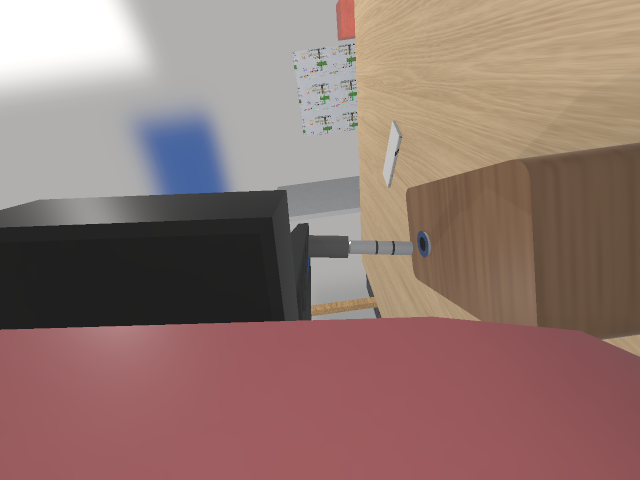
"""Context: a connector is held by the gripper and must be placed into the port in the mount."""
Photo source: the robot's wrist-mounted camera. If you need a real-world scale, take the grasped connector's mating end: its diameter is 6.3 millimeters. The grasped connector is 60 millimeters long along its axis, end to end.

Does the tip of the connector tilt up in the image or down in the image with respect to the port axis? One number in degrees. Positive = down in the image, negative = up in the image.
9.0
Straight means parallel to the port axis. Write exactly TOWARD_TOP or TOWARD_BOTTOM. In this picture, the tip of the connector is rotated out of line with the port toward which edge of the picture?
TOWARD_BOTTOM
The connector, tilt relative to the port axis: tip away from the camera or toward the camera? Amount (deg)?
Toward, 0.7 deg
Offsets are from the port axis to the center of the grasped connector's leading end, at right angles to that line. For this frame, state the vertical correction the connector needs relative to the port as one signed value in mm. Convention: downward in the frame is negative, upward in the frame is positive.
+1.3 mm
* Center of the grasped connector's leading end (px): [412, 248]
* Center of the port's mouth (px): [422, 244]
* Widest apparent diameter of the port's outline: 14 px
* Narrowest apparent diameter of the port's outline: 6 px
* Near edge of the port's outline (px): [425, 243]
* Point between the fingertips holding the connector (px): [304, 240]
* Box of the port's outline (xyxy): [419, 237, 425, 251]
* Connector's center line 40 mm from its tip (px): [326, 246]
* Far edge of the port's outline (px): [419, 244]
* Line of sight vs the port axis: 68.5 deg
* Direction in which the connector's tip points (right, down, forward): [1.00, 0.02, -0.02]
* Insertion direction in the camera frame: [0.99, -0.13, 0.00]
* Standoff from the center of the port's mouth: 4.8 mm
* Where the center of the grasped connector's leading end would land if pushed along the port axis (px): [423, 246]
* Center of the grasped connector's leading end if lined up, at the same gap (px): [412, 245]
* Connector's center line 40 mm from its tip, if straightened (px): [327, 260]
